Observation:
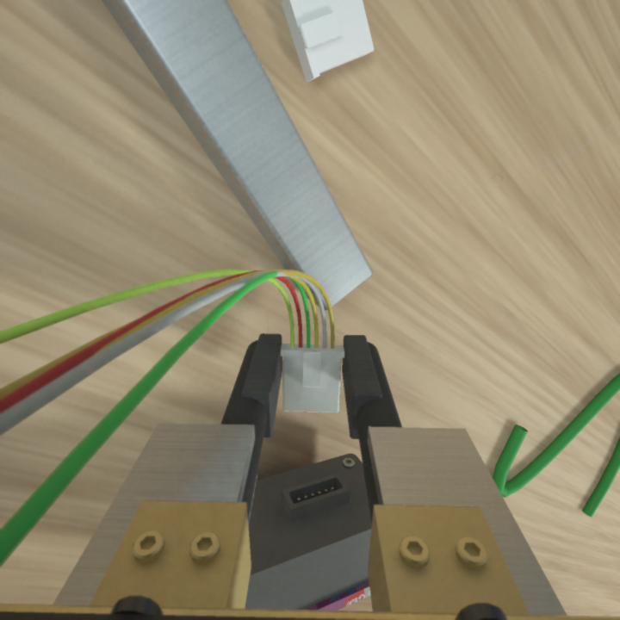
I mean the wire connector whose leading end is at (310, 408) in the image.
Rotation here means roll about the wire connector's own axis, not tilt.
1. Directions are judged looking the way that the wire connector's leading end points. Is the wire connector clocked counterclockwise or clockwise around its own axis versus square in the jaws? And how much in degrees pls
0.0°
